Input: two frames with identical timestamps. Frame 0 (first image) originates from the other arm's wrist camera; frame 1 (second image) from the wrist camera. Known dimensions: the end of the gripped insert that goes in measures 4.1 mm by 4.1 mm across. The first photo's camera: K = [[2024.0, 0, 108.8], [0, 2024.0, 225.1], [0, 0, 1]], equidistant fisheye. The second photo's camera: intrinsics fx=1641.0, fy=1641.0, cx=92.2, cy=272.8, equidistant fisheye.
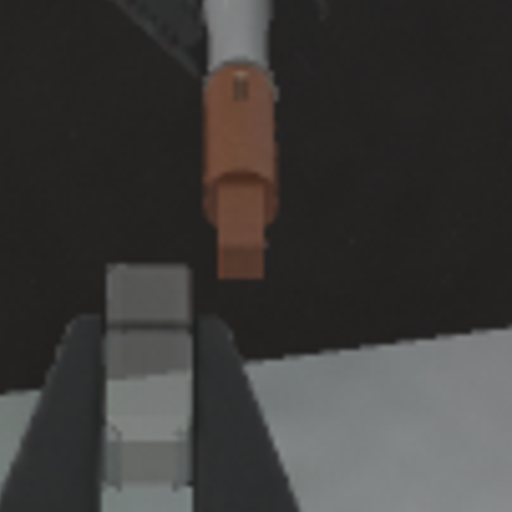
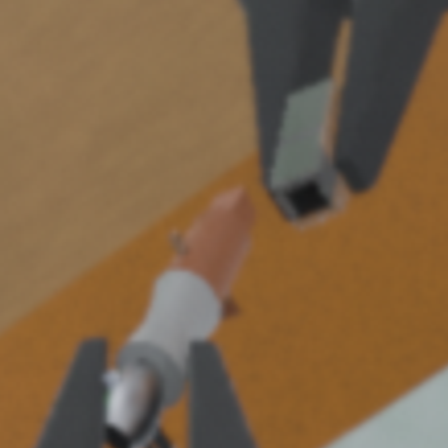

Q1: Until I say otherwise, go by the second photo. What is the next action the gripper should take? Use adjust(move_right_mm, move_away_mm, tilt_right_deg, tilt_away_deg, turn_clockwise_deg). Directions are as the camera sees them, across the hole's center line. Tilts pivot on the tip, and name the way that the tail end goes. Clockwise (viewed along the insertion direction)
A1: adjust(8.5, -2.6, 7, 6, -1)
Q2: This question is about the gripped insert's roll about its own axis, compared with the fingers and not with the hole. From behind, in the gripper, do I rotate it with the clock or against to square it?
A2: with
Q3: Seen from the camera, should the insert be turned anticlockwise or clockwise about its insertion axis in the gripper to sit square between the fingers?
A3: Clockwise
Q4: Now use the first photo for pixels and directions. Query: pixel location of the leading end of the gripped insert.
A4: [241, 262]
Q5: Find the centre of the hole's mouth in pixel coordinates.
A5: [148, 296]
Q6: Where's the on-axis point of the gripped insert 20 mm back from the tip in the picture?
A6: [239, 125]
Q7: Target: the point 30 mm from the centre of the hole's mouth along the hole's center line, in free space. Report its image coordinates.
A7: [149, 134]
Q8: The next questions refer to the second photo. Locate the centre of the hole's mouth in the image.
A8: [307, 200]
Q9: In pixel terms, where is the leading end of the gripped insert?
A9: [237, 204]
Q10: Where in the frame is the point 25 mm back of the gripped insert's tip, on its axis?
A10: [187, 303]
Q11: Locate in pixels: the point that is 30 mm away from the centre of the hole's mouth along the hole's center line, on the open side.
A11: [279, 351]
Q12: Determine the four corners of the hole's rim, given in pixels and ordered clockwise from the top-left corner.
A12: [282, 192], [314, 179], [332, 207], [300, 220]
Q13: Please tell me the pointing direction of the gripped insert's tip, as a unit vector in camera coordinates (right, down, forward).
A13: [0.30, -0.48, 0.82]
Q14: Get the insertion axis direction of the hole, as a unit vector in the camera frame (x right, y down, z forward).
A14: [0.21, -0.59, 0.78]
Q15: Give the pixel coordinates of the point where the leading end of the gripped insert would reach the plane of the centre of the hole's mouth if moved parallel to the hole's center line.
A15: [237, 202]
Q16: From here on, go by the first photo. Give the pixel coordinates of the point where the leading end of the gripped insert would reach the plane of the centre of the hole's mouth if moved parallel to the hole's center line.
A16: [241, 265]
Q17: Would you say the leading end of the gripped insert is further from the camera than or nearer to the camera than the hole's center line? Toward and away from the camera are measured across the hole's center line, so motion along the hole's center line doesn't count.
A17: Nearer
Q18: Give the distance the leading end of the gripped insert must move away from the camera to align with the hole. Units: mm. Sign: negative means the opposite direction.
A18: 3.1
